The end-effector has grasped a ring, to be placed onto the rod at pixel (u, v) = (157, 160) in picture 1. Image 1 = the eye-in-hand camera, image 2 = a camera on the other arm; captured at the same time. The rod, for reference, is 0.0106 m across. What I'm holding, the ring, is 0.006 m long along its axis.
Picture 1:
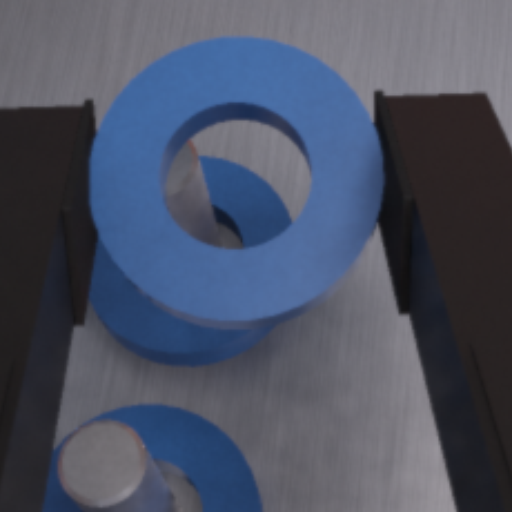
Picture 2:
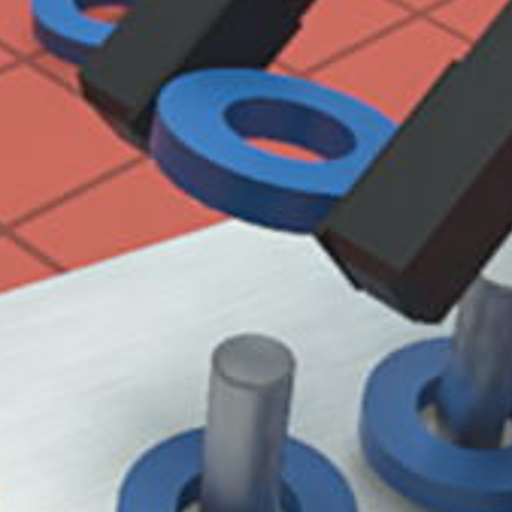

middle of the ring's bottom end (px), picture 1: [238, 189]
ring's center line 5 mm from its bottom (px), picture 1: [235, 177]
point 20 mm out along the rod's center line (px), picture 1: [129, 76]
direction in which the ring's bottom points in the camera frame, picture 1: [0.04, 0.23, 0.97]
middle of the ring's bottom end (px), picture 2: [279, 171]
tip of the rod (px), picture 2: [254, 357]
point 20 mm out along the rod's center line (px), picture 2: [267, 230]
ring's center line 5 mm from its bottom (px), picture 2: [288, 136]
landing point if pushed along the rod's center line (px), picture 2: [269, 266]
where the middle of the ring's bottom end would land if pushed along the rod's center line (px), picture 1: [251, 247]

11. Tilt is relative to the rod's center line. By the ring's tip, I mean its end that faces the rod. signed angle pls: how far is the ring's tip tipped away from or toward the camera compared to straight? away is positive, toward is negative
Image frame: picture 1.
+12°

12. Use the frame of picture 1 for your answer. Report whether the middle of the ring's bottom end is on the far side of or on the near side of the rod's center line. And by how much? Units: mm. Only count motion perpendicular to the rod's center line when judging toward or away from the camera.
near side, 15.9 mm

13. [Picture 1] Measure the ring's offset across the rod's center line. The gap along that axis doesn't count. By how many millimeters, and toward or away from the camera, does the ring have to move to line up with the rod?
15.9 mm away from the camera.

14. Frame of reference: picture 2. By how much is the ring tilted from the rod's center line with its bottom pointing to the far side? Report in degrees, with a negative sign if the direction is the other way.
-10
